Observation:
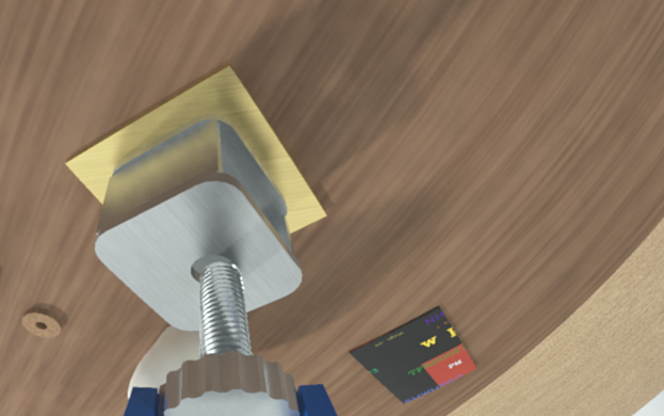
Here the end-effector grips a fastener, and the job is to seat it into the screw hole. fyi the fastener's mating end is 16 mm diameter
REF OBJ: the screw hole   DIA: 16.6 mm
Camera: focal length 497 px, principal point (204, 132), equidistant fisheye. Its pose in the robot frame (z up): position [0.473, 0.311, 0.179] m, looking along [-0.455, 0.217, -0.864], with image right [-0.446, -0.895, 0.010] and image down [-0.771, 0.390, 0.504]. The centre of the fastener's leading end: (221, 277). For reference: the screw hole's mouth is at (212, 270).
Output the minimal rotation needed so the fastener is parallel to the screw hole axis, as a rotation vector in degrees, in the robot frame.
[-4, -10, 0]
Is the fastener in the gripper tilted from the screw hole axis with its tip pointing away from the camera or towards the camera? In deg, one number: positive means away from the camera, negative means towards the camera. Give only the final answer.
11
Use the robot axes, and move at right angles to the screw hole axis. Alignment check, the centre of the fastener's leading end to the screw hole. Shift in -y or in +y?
+y
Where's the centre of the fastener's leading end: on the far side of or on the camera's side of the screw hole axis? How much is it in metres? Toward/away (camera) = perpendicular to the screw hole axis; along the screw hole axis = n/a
far side, 0.0022 m
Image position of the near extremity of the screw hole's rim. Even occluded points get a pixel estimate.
(212, 255)
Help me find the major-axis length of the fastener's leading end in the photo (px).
39 px
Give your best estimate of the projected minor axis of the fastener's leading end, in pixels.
31 px
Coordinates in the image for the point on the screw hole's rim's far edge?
(213, 285)
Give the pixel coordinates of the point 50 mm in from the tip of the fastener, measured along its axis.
(226, 375)
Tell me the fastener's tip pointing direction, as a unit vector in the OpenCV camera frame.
[0.00, -0.34, 0.94]
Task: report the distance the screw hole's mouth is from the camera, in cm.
18.7 cm
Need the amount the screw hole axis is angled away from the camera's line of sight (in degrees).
46°
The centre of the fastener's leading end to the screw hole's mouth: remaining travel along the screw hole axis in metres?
0.0015 m
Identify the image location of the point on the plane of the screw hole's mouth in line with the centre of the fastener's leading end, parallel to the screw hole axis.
(221, 274)
